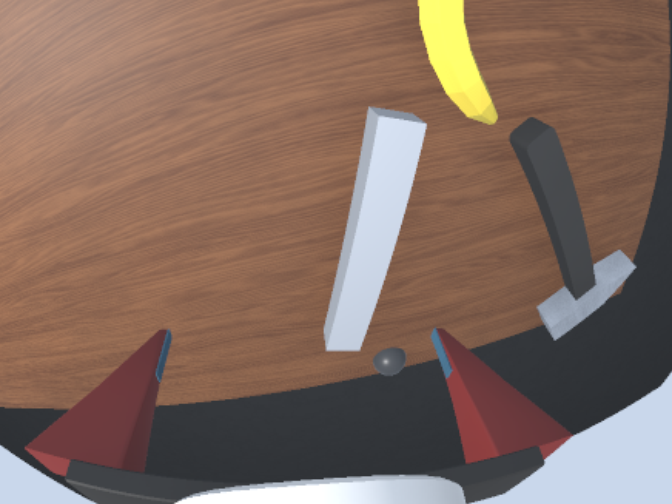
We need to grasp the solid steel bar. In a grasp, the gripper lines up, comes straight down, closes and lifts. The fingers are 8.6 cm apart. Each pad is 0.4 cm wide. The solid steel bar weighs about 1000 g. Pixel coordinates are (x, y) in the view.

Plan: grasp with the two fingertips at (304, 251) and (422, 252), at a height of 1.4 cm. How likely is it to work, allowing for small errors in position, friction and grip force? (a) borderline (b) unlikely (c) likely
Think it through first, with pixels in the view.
Way in: clear.
The fingers overlap it by 1.0 cm from their tips.
Width at the pads: 2.8 cm
Once gripped, the pads press on it head-on.
Weight: about 1000 g
Center of mass: (366, 249), 0.1 cm horizontally from the middle of where it's gripped
The pads can hold that.
Answer: c
